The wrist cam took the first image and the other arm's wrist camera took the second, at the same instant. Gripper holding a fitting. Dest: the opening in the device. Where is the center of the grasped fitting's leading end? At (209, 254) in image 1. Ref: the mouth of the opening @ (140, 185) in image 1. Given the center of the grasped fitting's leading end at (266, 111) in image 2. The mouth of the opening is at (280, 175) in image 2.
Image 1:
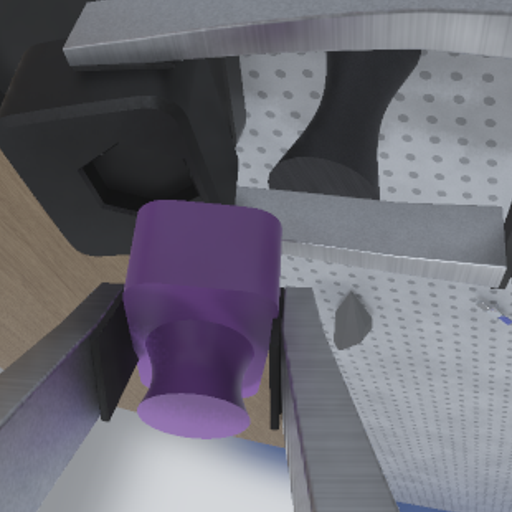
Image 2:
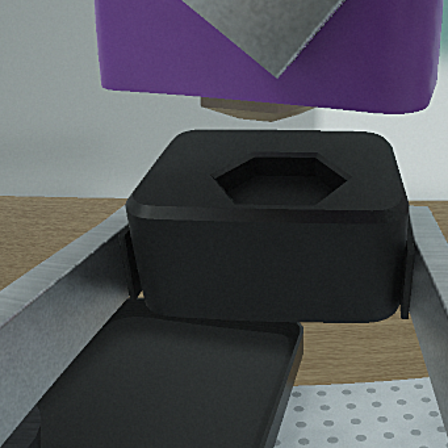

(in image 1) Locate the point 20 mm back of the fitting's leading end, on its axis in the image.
(201, 334)

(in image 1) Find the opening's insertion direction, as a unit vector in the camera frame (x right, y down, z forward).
[0.02, -0.86, 0.51]

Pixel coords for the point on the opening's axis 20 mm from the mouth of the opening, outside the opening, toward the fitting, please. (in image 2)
(278, 92)

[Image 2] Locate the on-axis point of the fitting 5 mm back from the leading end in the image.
(266, 84)

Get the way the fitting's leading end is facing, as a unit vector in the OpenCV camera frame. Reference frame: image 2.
[-0.03, 0.91, 0.42]

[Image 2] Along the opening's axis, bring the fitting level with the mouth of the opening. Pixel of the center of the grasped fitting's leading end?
(270, 219)

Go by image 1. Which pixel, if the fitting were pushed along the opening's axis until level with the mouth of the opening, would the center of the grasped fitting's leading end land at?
(218, 179)

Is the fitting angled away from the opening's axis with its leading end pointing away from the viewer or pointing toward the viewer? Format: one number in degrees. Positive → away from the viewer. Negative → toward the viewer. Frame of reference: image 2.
0

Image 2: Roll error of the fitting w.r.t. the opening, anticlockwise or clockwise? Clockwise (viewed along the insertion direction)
clockwise

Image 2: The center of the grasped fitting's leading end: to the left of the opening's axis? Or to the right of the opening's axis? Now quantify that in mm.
2 mm left

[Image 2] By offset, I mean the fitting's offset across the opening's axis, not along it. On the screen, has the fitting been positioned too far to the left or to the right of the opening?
It has been positioned too far to the left.

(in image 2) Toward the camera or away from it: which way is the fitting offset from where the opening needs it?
Toward

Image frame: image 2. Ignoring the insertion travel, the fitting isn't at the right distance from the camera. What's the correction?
Move it farther from the camera.

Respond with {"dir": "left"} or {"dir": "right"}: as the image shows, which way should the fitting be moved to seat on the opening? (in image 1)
{"dir": "left"}

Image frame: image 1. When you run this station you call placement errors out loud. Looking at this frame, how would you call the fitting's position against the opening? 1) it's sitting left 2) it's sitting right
2
